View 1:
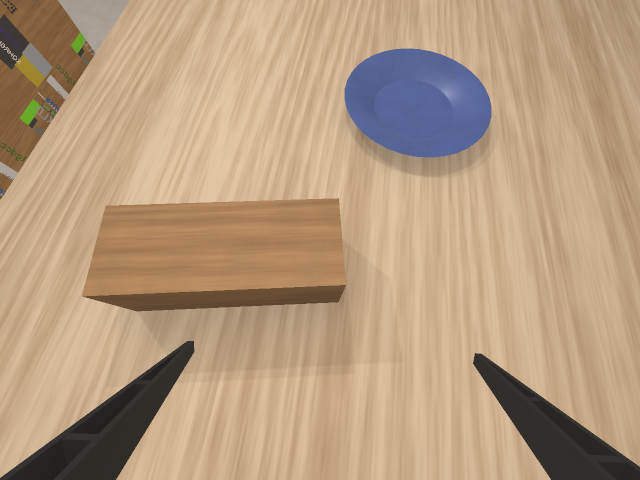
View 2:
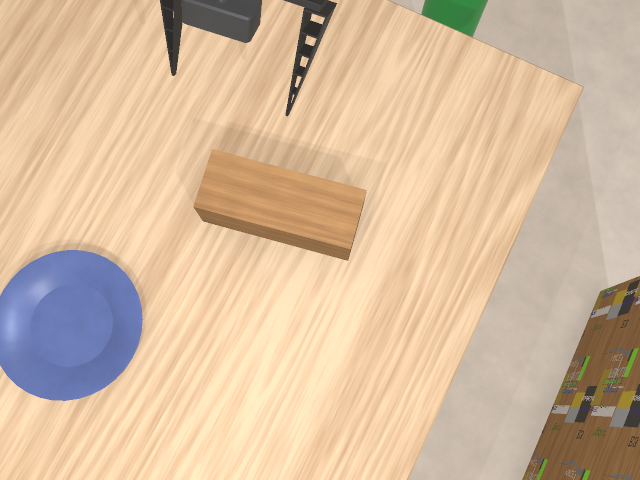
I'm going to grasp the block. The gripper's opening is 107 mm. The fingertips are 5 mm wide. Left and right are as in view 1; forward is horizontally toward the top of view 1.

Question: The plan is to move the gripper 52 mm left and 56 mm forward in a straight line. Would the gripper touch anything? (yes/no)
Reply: no
